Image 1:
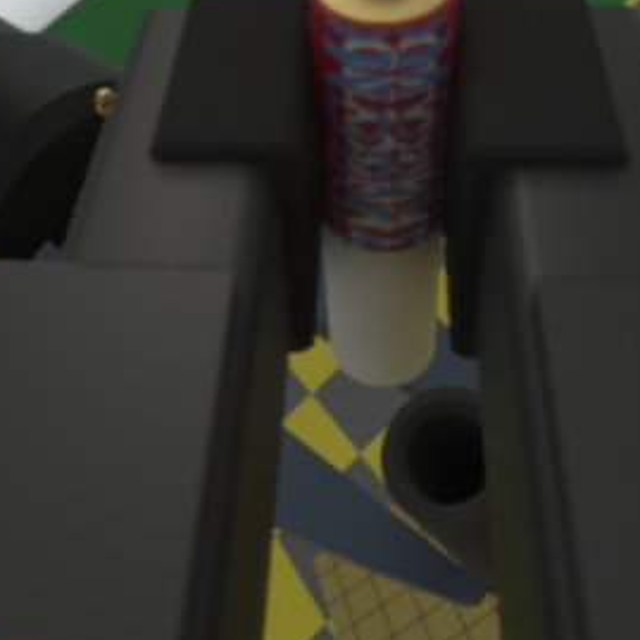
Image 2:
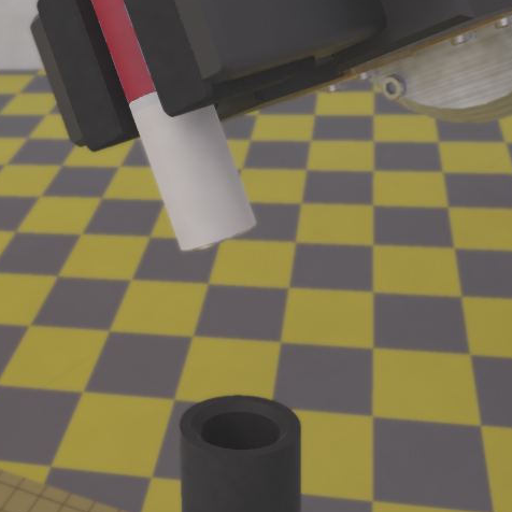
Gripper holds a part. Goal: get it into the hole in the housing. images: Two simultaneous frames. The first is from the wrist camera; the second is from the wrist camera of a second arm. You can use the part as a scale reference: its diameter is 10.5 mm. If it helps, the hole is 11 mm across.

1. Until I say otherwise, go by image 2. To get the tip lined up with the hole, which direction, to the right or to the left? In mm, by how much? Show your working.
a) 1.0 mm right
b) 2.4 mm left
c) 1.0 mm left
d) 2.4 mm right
Tip at [219, 238], hole at [239, 423]
Gap along the axis ≈ 26.2 mm
Pushed straight in, it lands at [222, 424]
Its miss has a component of 17.5 px to the left
Scale that way ≈ 7.35 px/mm
Offset = 17.5 / 7.35 = 2.4 mm
=> d
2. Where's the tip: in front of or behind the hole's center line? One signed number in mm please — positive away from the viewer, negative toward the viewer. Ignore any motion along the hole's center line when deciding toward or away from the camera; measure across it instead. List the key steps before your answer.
Image 2: tip at [219, 238], hole at [239, 423]
Image 1: tip at [382, 342], hole at [446, 453]
Let g be the gap along the axis, d the offset away from image 2's camera, and s the offset to the right in image 2
s ≈ -2.4 mm
In image 2 it looks 22.8 mm out along the axis: 0.88 g + 0.48 d + 0.01 s = 22.8
In image 1 it looks 11.7 mm out along the axis: 0.42 g - 0.89 d - 0.19 s = 11.7
Solving: g = 26.1 mm, d = -0.3 mm
=> -0.3
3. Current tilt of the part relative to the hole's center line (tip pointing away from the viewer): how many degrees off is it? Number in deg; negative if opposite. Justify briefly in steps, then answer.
If it were straight, the part would be seen about 74° from end-on
It's seen about 84° from end-on
Its rear end leans 84 - 74 = 10° away from the viewer, so its tip points toward the viewer
=> -10
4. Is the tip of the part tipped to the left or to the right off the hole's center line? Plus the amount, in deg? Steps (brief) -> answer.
Tip at [219, 238]
10 mm back along its center line: [193, 167]
If it were straight, that would be at [218, 164]
The difference has a component of 25.2 px to the left
At about 7.68 px/mm, that's 25.2 / 7.68 = 3.3 mm
Its rear end leans asin(3.3 / 10) = 19° that way, so its tip points to the right
=> Right, 19°
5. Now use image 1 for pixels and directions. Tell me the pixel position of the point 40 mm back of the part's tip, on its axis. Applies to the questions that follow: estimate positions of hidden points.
[383, 26]
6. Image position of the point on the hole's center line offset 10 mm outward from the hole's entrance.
[420, 422]
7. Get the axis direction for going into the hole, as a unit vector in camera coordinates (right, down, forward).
[0.41, 0.61, 0.67]
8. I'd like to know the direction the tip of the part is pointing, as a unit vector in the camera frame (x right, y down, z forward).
[0.07, 0.76, 0.65]
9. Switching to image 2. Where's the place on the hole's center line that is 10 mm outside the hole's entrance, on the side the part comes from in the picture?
[239, 354]
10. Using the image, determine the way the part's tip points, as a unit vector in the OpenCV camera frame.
[0.34, 0.94, -0.03]
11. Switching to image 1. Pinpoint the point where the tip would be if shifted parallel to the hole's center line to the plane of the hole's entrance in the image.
[455, 435]
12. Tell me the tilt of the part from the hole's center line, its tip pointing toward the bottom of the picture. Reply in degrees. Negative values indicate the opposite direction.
+7
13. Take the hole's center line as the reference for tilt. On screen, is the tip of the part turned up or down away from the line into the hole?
down
